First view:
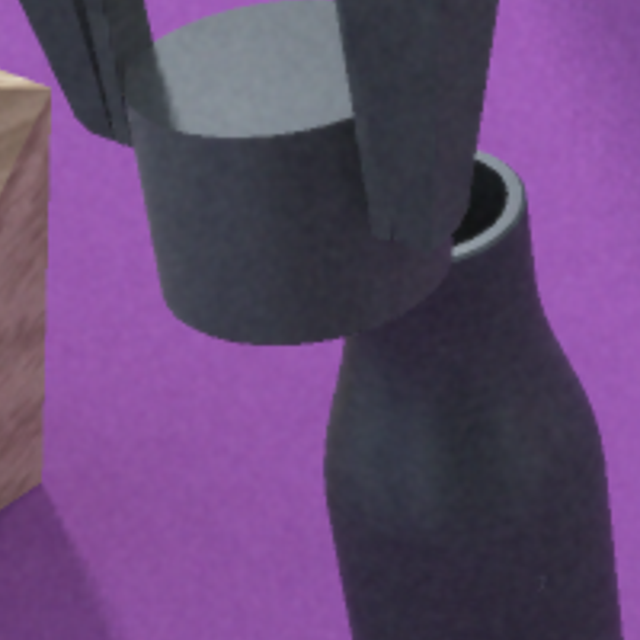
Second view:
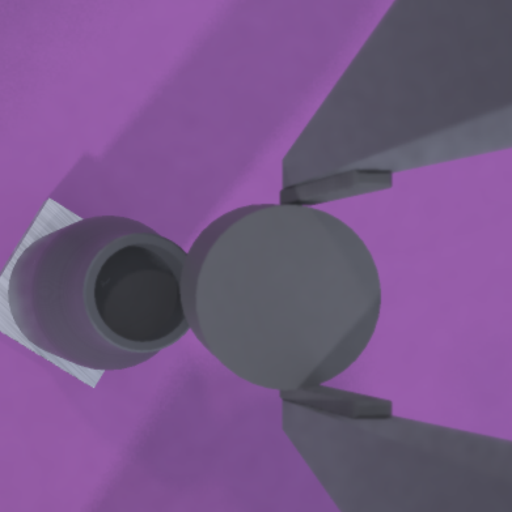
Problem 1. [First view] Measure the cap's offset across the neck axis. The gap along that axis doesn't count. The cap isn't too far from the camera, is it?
No, it isn't.
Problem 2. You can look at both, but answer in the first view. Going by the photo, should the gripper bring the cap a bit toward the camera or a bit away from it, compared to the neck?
A bit away from the camera, 12.2 mm.
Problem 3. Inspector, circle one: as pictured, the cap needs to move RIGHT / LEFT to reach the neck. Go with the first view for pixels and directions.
Right
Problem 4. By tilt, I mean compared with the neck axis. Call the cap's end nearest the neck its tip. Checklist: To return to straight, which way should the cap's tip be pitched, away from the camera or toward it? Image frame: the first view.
The tip should be pitched 8° away from the camera.
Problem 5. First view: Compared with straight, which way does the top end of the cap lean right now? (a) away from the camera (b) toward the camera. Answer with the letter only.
a
